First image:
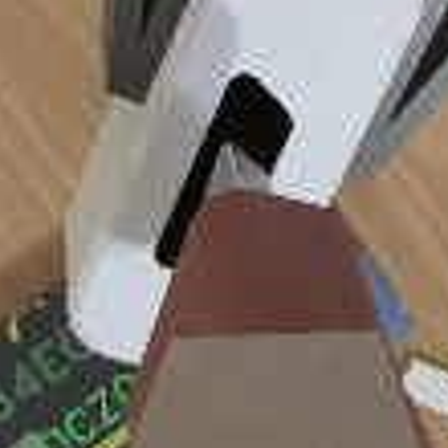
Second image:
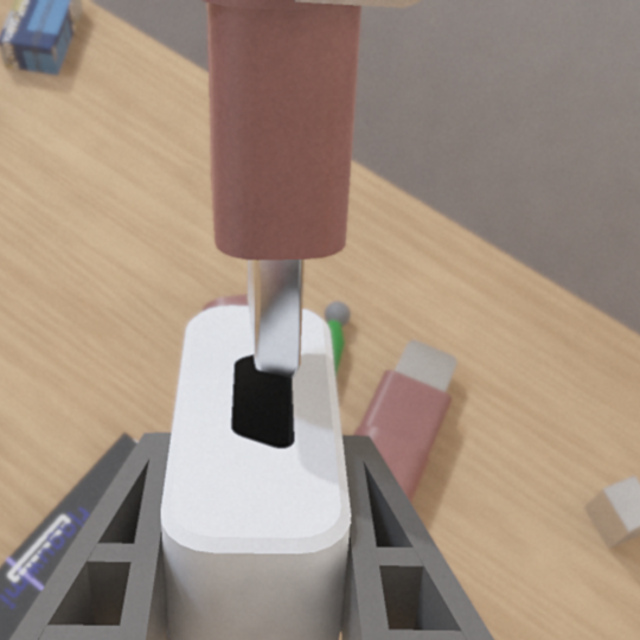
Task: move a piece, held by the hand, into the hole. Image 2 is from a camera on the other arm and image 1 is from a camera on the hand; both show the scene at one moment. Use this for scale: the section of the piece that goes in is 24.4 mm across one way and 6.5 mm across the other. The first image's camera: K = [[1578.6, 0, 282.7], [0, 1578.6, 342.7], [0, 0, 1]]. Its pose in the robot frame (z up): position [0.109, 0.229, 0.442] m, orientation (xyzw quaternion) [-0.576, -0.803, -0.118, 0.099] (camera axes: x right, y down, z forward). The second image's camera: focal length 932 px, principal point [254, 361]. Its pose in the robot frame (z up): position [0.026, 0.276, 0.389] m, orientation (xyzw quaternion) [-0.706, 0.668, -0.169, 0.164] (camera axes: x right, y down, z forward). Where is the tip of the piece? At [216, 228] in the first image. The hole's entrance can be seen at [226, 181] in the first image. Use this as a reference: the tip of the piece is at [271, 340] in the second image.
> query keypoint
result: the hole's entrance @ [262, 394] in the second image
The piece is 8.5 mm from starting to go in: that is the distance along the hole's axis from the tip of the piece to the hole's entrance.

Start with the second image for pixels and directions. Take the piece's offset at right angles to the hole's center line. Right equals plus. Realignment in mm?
-1.2 mm
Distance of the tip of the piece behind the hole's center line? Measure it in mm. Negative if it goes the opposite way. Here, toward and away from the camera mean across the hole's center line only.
+2.4
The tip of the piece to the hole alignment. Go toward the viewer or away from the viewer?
toward
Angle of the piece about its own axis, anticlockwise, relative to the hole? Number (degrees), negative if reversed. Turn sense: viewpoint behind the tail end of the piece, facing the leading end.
+4
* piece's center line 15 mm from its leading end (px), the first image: [230, 295]
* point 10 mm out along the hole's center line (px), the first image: [235, 221]
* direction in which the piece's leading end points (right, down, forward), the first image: [-0.13, -0.55, 0.83]
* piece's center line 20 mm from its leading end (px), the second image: [273, 220]
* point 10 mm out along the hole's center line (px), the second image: [263, 340]
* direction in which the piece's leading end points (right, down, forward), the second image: [-0.01, 0.84, 0.54]
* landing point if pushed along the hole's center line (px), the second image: [270, 386]
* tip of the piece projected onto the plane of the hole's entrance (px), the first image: [210, 194]
